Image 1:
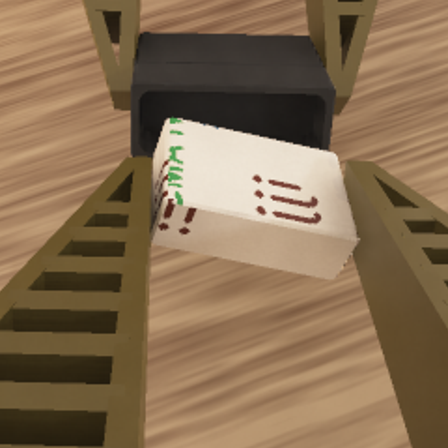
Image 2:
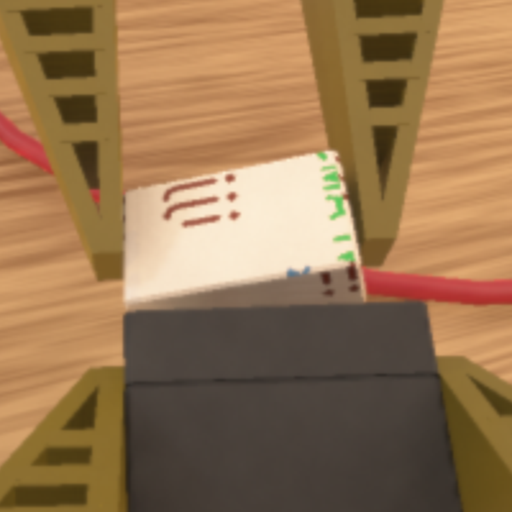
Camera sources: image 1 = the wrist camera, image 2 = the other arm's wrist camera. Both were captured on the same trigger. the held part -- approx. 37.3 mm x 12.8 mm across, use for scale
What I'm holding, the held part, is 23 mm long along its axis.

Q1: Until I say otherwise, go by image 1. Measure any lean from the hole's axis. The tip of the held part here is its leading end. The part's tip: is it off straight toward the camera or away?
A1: Toward, by 12°.

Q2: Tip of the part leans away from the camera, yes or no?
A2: No

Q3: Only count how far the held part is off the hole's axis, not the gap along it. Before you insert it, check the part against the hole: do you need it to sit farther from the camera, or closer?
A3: Closer

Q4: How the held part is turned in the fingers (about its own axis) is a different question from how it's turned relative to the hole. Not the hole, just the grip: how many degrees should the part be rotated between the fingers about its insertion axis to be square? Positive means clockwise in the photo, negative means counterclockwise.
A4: -14°

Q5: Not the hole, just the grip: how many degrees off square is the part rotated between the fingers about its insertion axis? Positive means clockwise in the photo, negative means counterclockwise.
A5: 14°

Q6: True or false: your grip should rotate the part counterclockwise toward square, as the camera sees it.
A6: True

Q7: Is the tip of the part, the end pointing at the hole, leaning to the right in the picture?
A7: Yes

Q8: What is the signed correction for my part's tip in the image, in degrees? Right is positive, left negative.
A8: -2°

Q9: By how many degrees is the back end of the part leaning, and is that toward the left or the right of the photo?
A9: 2°, toward the left.

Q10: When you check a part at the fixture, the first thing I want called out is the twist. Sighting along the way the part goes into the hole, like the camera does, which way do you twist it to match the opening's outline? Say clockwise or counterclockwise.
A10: counterclockwise

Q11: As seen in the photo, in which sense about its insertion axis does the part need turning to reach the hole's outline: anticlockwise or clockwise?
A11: anticlockwise

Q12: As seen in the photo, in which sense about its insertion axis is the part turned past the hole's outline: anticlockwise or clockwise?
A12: clockwise

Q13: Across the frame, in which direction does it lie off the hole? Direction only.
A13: right
